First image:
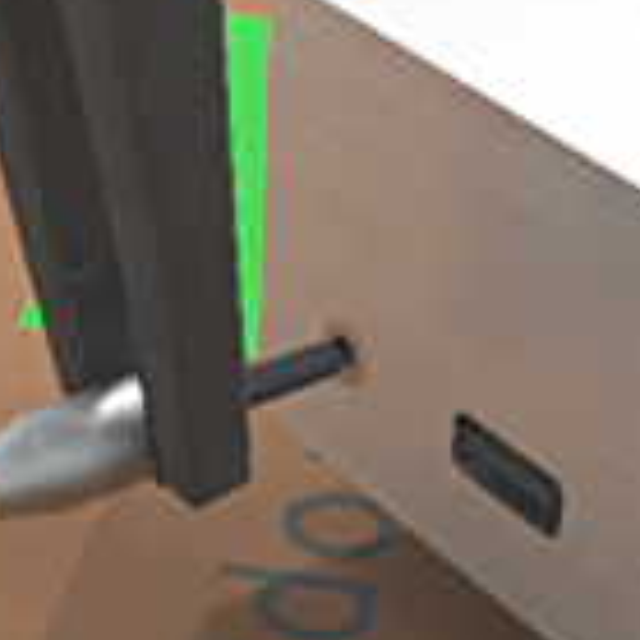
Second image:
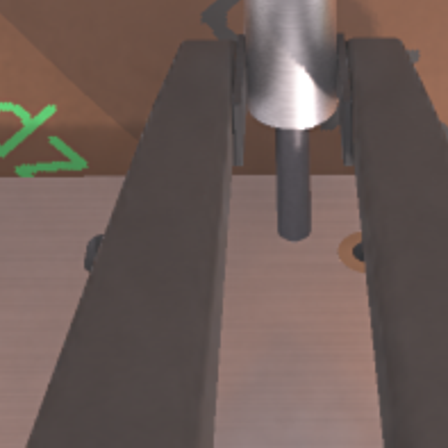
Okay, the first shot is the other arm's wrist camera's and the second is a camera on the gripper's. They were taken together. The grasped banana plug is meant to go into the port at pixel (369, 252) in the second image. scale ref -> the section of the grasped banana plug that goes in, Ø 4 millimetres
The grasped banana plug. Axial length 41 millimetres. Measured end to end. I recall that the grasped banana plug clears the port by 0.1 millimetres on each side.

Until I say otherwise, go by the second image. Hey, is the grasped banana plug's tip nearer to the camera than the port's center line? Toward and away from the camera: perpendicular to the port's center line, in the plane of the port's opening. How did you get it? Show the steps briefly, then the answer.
The second image: tip at (294, 233), port at (369, 252)
The first image: tip at (333, 356), port at (343, 353)
Let g be the gap along the axis, d the offset away from the second image's camera, and s the offset to the right in the second image
s ≈ -9.0 mm
In the second image it looks 1.7 mm out along the axis: 0.77 g + 0.63 d + 0.02 s = 1.7
In the first image it looks 0.0 mm across the axis (down is positive): 0.75 d - 0.66 s = 0.0
Solving: g = 8.9 mm, d = -7.9 mm
Answer: Yes
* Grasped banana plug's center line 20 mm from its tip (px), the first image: (170, 417)
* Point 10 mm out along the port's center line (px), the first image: (268, 380)
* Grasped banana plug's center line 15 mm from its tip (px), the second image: (292, 125)
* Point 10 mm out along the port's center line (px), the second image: (369, 184)
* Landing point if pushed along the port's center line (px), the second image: (295, 295)
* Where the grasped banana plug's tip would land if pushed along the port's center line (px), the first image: (401, 331)
